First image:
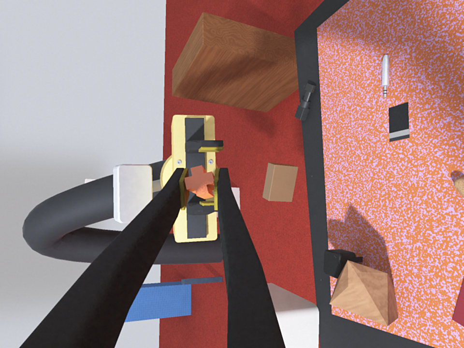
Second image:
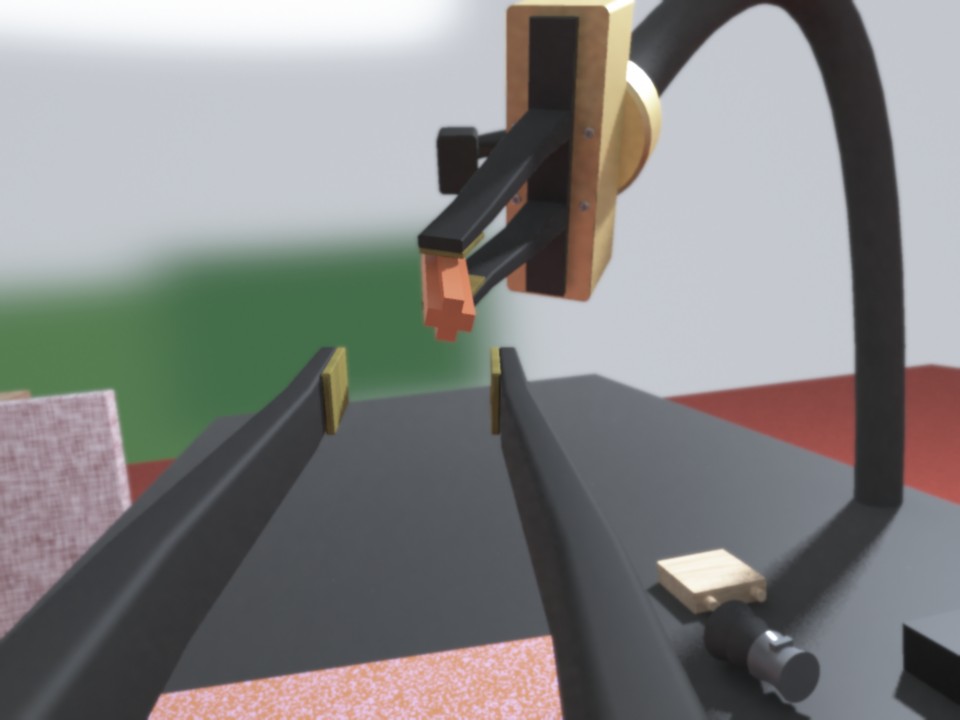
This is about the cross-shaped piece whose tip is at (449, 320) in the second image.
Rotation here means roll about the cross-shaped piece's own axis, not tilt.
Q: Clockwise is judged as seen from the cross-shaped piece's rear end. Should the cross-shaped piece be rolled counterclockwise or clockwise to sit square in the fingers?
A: Clockwise

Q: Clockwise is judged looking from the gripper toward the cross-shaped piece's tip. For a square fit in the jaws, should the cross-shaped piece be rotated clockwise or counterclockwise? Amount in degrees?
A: Clockwise, 13.5 deg

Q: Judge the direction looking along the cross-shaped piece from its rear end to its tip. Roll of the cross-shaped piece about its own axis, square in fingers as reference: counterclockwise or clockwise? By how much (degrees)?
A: Counterclockwise, 13.5 deg

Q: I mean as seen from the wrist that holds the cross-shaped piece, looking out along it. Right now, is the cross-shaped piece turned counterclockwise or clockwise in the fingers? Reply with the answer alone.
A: Counterclockwise
